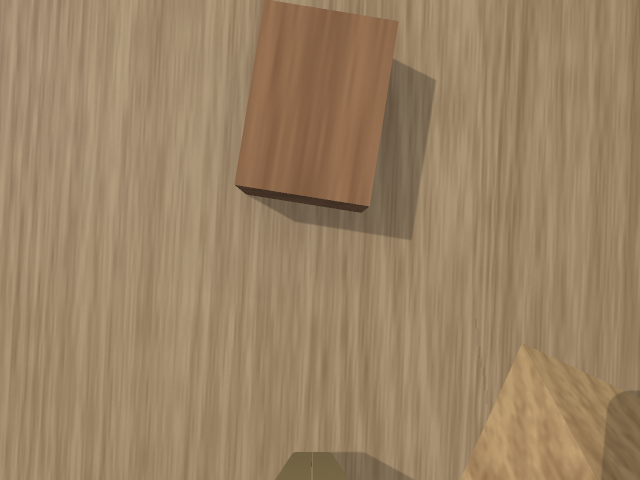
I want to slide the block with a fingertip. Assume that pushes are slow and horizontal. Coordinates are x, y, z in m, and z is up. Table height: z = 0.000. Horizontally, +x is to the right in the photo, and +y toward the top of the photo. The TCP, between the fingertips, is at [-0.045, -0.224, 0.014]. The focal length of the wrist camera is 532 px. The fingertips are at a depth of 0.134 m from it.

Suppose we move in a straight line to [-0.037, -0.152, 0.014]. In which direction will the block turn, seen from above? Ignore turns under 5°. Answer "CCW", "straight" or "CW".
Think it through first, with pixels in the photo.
The push goes from [312, 458] to [344, 173].
In the photo, it goes mostly up.
The center of mass is at [316, 114].
The push's line passes right of the center of mass.
Pushing up, right of the center of mass, turns it counterclockwise.
Answer: CCW
